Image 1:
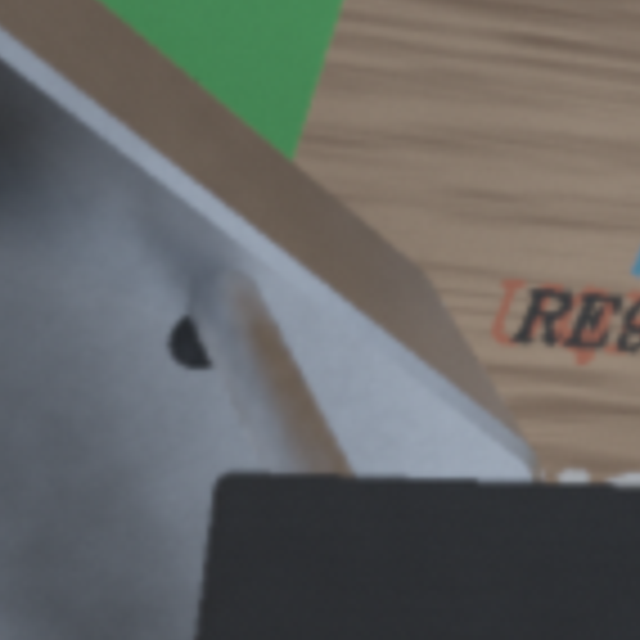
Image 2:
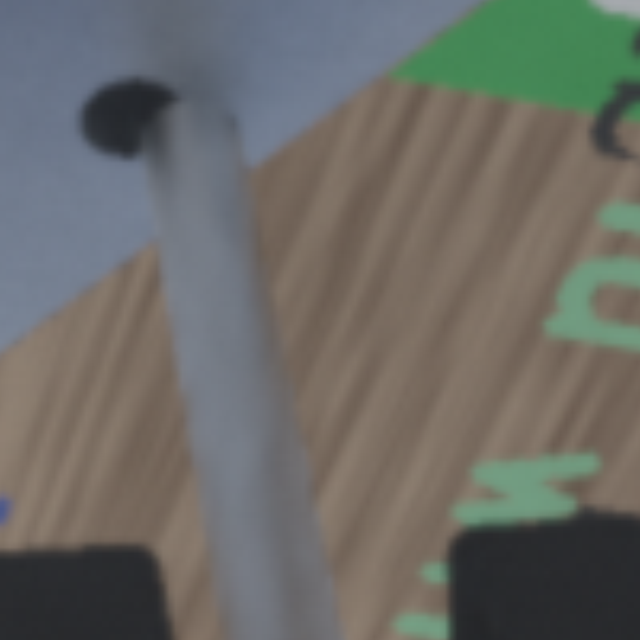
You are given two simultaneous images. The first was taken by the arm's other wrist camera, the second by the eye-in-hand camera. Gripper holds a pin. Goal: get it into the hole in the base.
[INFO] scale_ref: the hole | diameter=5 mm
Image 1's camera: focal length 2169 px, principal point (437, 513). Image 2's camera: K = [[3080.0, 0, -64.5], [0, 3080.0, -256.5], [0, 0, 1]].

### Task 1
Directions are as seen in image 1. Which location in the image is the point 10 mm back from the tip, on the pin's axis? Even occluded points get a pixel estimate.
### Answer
(268, 391)

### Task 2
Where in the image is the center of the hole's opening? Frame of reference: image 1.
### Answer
(205, 338)

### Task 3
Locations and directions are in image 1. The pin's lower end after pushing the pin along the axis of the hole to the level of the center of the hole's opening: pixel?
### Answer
(223, 300)

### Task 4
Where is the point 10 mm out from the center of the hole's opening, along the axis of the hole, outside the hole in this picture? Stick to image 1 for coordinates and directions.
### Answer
(248, 431)

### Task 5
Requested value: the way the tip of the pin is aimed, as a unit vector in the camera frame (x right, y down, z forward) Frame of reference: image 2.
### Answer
[-0.05, -0.56, 0.83]

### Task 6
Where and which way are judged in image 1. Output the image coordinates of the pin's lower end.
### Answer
(224, 301)

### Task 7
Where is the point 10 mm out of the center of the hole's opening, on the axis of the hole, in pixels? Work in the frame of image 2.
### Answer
(151, 267)

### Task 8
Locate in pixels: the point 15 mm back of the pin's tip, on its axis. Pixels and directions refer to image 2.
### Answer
(232, 369)

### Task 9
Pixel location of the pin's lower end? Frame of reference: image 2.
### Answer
(190, 138)

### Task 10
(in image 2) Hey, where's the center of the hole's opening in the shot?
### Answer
(131, 118)

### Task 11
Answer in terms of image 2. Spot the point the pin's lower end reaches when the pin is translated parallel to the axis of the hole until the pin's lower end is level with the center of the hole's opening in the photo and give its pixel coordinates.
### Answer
(190, 135)

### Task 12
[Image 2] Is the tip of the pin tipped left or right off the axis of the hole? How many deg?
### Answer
1° left

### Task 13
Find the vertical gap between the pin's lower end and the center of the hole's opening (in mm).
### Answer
0.2

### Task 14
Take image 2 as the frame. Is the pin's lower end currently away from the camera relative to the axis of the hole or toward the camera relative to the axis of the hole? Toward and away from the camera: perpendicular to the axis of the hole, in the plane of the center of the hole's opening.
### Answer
away

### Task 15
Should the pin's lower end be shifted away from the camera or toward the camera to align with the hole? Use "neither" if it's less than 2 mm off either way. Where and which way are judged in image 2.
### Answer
neither
